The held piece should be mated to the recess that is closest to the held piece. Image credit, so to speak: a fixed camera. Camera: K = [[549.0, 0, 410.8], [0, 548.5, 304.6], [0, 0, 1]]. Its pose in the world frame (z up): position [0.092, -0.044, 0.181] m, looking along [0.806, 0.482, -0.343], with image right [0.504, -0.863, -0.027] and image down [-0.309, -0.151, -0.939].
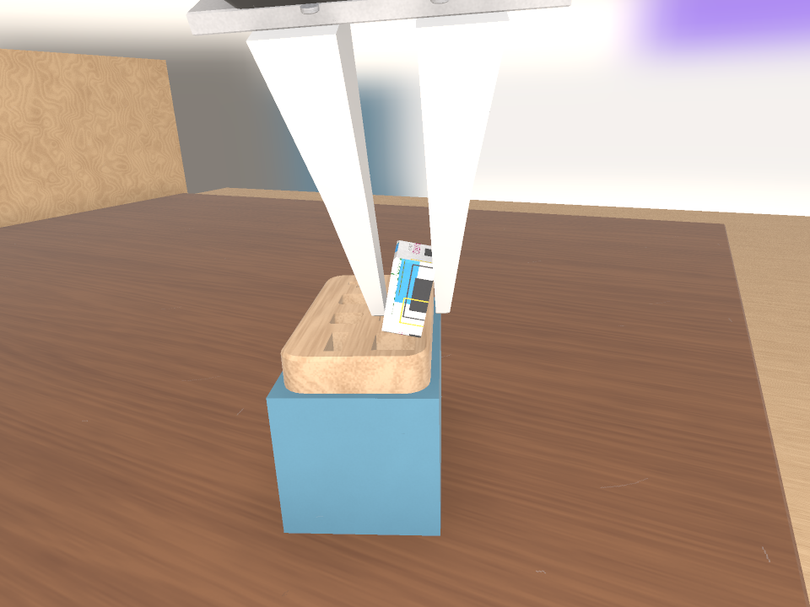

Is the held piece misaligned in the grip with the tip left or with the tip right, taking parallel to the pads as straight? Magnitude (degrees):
left, 13°
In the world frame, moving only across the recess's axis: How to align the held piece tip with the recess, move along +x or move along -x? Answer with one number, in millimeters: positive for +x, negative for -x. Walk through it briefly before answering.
Move right ≈ -3.8 mm, along [0.54, -0.84, 0.00]
Move farther from the camera ≈ 0.7 mm, along [0.84, 0.54, 0.00]
x: -3.8 × 0.54 + 0.7 × 0.84 = -1.5 mm
Final answer: -1.5
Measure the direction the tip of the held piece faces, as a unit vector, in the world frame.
[0.11, 0.28, -0.95]
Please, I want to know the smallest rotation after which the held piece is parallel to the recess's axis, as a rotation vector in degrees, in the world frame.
[-16, 6, 0]
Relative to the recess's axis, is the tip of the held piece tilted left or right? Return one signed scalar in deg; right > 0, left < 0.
-10
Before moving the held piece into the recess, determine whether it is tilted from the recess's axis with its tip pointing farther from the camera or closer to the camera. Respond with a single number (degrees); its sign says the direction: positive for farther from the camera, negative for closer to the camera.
14
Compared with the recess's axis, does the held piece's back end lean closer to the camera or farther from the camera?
closer
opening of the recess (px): (394, 341)
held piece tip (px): (402, 324)
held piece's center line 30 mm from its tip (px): (414, 263)
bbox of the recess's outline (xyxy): [370, 332, 416, 350]
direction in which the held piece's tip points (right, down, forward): [-0.16, 0.82, 0.55]
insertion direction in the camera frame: [0.03, 0.94, 0.34]
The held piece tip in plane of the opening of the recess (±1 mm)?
no
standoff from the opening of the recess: 7.9 mm
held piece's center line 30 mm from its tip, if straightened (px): (400, 255)
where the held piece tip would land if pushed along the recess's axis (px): (403, 341)
